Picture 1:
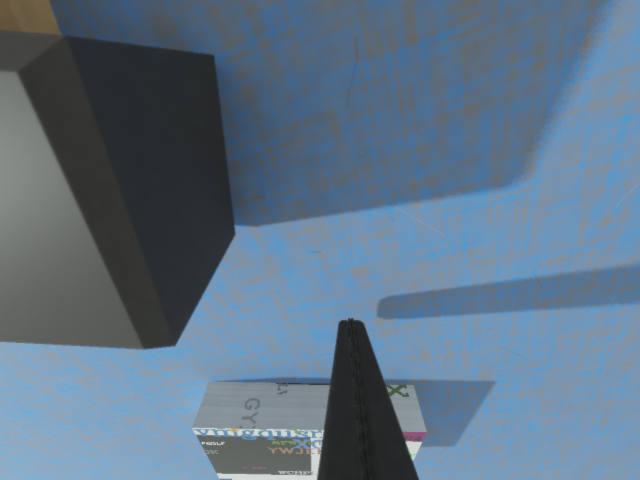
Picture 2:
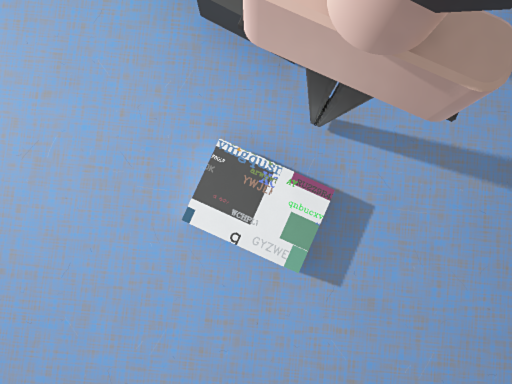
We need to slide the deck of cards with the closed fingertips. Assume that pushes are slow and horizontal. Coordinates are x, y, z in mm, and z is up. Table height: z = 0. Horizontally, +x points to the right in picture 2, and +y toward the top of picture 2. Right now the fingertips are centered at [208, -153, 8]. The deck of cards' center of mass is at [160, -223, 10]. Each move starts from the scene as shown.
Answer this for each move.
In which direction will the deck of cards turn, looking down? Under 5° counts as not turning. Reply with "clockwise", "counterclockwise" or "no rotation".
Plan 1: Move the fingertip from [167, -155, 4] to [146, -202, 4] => counterclockwise
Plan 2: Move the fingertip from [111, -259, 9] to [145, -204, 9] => clockwise
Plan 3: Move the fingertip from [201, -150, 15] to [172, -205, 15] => no rotation
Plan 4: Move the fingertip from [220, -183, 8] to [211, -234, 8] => clockwise
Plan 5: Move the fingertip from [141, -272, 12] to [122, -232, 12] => clockwise
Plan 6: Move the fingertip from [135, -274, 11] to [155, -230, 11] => no rotation
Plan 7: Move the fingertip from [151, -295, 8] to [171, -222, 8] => counterclockwise
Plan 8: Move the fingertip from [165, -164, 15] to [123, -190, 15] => counterclockwise
